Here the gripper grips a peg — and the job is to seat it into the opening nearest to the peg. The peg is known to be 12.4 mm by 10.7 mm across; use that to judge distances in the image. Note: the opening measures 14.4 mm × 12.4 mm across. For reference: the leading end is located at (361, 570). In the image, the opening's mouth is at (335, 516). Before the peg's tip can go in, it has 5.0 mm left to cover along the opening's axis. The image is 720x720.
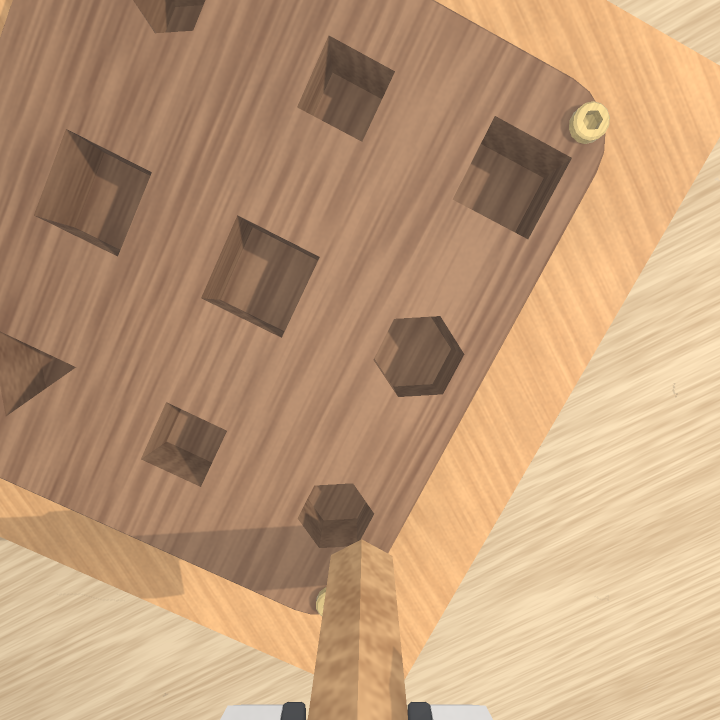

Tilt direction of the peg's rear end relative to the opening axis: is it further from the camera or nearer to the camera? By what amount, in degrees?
further, 1.9°
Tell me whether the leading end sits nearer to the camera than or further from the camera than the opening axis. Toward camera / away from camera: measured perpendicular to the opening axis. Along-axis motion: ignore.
further
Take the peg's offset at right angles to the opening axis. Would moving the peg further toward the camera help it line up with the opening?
Yes
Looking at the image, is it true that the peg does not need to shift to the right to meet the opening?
Yes
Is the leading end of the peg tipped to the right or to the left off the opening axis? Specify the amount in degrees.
right, 1.4°
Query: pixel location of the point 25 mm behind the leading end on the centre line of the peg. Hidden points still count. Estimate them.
(358, 712)
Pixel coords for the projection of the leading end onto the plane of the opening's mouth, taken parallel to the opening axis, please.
(361, 553)
